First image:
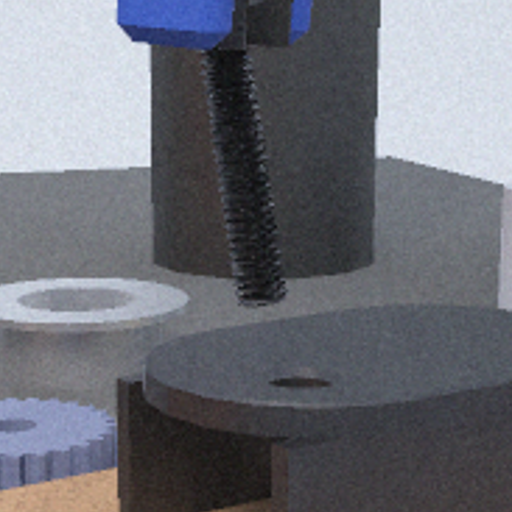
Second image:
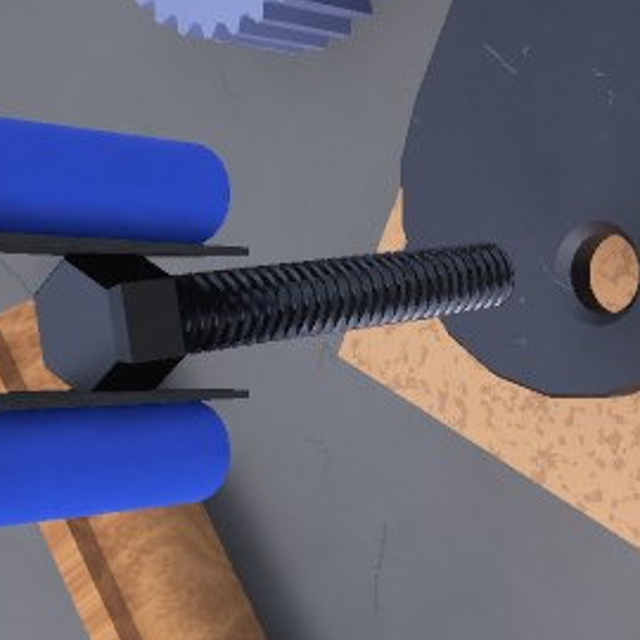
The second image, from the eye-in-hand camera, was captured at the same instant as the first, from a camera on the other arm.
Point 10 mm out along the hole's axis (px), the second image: x=525, y=271
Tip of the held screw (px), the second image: x=491, y=275
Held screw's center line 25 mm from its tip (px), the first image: x=229, y=82
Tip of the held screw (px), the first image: x=262, y=300
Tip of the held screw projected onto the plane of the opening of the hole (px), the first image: x=261, y=372
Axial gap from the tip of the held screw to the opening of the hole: 8.5 mm
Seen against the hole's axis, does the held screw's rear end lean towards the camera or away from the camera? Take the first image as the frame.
Towards
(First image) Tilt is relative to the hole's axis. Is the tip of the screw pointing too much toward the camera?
No
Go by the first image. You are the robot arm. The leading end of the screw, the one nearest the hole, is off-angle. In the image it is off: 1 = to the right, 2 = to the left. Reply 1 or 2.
1
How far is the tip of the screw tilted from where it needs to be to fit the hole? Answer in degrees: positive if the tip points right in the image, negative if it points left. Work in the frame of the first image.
+9°
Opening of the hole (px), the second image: x=597, y=273
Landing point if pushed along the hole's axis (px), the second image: x=553, y=276
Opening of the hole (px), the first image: x=300, y=377
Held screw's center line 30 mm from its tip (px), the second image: x=175, y=315
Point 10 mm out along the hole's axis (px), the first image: x=301, y=291
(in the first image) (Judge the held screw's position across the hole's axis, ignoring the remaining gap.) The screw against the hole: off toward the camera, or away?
away
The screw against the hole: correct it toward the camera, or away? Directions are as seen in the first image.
toward the camera
